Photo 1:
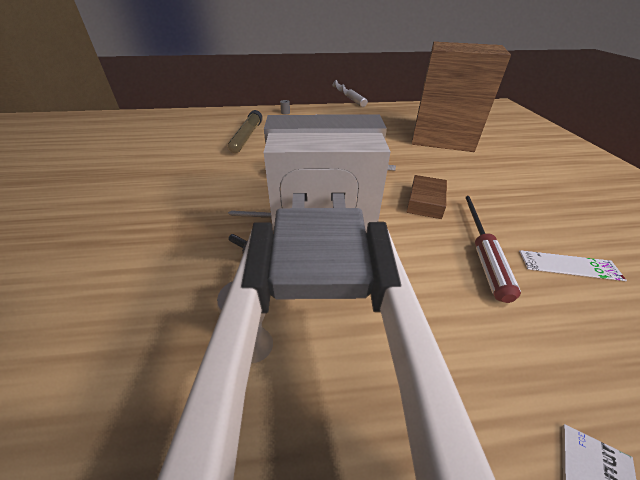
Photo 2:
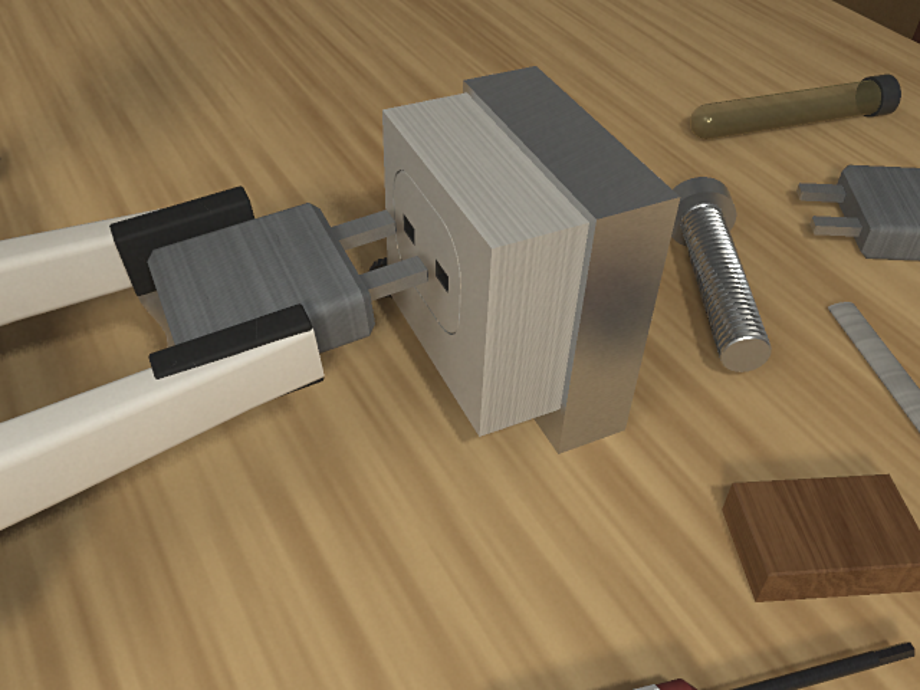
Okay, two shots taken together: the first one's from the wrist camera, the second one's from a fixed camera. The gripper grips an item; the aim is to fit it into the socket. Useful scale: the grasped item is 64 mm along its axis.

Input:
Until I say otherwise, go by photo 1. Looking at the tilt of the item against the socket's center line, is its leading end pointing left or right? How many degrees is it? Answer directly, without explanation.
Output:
1° right

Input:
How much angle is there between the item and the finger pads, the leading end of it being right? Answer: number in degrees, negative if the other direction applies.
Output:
0

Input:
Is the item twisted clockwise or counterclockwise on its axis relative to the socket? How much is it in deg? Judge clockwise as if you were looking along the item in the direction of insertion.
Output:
0°

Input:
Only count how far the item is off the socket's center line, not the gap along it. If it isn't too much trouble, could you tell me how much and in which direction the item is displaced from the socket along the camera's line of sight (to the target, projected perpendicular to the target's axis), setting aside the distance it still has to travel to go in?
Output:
4 mm toward the camera

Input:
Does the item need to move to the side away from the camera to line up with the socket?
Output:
Yes

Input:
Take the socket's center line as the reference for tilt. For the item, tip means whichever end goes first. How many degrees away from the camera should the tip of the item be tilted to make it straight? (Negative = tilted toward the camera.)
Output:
5°
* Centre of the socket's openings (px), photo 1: [319, 197]
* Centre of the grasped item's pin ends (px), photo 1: [318, 195]
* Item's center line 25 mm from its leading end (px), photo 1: [319, 226]
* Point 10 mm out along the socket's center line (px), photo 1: [319, 206]
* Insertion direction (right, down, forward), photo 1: [-0.02, -0.67, 0.74]
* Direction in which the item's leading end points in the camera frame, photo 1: [-0.01, -0.73, 0.68]
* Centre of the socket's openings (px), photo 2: [425, 252]
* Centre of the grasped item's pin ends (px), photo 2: [407, 244]
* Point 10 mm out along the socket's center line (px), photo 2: [390, 261]
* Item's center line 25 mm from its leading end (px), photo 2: [318, 273]
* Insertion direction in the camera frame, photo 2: [0.91, -0.27, 0.32]
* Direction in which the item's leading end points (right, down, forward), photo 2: [0.91, -0.33, 0.26]
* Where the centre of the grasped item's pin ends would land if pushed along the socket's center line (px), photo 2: [424, 239]
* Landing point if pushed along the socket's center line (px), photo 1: [318, 191]

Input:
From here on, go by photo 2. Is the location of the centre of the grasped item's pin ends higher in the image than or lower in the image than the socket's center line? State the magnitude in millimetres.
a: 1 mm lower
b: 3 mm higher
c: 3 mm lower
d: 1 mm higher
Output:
b

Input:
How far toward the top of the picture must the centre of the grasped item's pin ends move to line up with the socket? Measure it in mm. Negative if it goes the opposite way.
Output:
-3

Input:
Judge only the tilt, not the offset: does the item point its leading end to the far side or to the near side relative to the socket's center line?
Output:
Near side

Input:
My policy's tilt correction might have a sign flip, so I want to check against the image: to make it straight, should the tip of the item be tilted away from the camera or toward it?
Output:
The tip should be tilted away from the camera.

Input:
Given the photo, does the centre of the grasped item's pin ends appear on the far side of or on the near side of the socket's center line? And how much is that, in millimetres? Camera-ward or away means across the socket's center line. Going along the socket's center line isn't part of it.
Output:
2 mm to the near side

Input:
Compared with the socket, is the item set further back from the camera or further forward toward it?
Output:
Further forward
